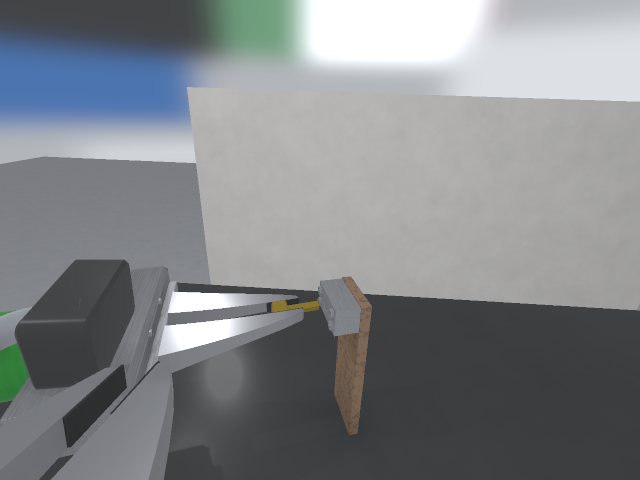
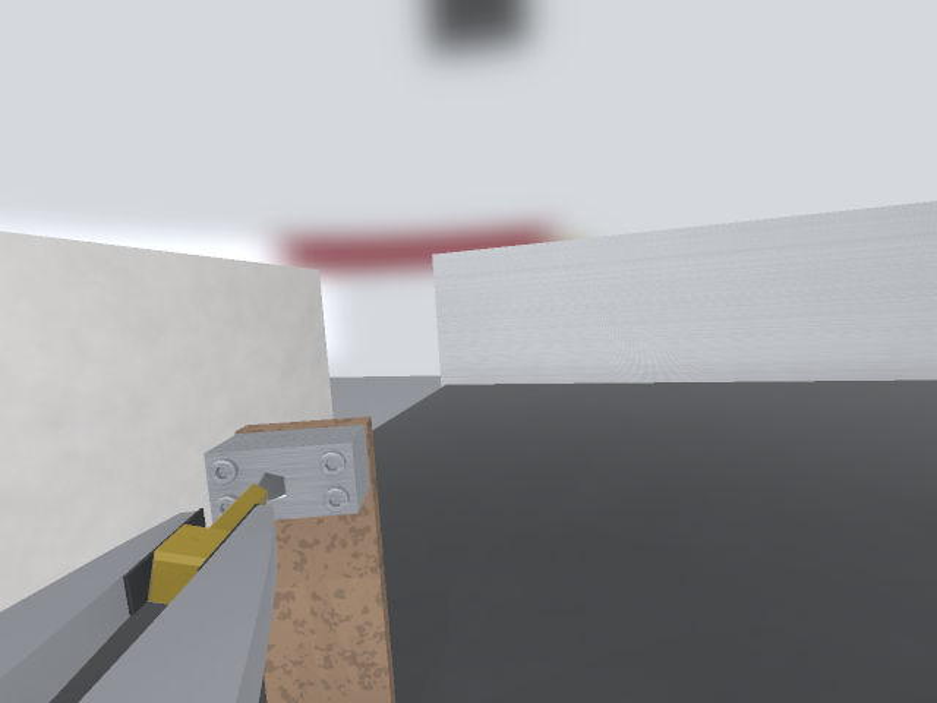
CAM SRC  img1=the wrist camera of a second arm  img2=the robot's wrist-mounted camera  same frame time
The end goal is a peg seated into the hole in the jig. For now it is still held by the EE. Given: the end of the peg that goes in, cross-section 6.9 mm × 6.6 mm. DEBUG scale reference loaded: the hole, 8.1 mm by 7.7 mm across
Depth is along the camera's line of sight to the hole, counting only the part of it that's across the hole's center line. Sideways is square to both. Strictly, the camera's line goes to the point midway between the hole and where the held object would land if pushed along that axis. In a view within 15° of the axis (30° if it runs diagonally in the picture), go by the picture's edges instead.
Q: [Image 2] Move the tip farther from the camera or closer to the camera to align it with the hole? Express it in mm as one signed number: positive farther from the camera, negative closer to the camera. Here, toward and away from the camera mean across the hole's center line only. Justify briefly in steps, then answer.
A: Image 2: tip at (256, 495), hole at (271, 487)
Image 1: tip at (318, 304), hole at (325, 305)
Let g be the gap along the axis, d the offset away from image 2's camera, and s the offset downward in image 2
s ≈ -1.3 mm
In image 2 it looks 3.8 mm out along the axis: 0.53 g + 0.85 d + 0.01 s = 3.8
In image 1 it looks 5.1 mm out along the axis: 0.97 g + 0.24 d - 0.02 s = 5.1
Solving: g = 4.9 mm, d = 1.4 mm
So: -1.4
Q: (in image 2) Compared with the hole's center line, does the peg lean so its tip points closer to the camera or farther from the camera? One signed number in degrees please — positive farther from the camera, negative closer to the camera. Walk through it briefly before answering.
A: Tip at (256, 495)
30 mm back along its center line: (190, 567)
If it were straight, that would be at (185, 565)
The difference has a component of 1.6 px closer to the camera
At about 4.93 px/mm, that's 1.6 / 4.93 = 0.3 mm
Its rear end leans asin(0.3 / 30) = 1° that way, so its tip points farther from the camera
So: 1
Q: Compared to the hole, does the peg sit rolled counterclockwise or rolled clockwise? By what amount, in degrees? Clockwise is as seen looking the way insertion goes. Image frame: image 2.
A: 15° clockwise
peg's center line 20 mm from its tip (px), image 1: (292, 309)
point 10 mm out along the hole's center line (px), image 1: (312, 307)
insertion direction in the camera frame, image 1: [0.97, -0.07, 0.24]
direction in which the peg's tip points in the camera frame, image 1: [0.96, -0.10, 0.26]
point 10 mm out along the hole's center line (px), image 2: (254, 504)
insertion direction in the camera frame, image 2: [-0.03, -0.09, 1.00]
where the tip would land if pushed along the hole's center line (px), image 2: (264, 487)
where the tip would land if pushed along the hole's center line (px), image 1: (324, 303)
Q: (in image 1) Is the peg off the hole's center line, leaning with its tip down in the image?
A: no
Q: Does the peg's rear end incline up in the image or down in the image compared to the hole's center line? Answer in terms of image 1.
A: down
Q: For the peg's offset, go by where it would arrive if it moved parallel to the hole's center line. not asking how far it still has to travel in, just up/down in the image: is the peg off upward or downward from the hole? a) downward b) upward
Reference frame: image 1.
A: b
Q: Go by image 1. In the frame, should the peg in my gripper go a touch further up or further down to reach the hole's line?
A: down
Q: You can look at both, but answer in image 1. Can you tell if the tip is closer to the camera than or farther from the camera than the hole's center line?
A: farther
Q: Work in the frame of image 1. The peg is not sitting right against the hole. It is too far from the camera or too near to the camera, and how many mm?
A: Too far from the camera, by 1.6 mm.
